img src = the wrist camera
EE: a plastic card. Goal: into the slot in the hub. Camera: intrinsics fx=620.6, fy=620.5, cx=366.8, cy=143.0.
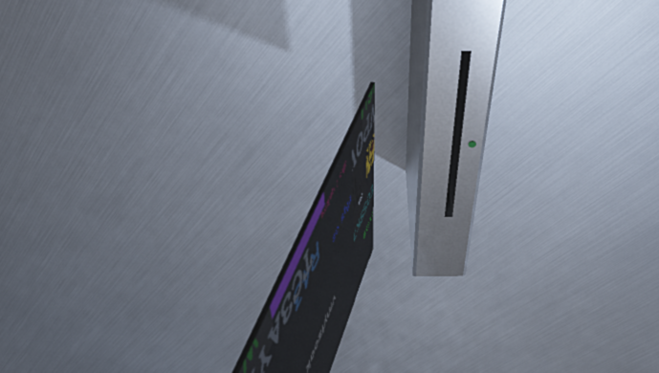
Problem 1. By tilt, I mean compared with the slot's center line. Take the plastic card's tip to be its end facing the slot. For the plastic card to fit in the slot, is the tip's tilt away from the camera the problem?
Yes

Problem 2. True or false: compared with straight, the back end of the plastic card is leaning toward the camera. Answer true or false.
true

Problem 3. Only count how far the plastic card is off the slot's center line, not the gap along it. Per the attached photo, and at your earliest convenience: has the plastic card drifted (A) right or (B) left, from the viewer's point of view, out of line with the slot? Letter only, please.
B

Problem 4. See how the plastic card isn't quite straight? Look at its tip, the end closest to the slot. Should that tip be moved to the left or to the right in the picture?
Left

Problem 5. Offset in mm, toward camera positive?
4.4 mm

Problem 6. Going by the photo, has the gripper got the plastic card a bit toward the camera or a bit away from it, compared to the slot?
A bit toward the camera, 4.4 mm.
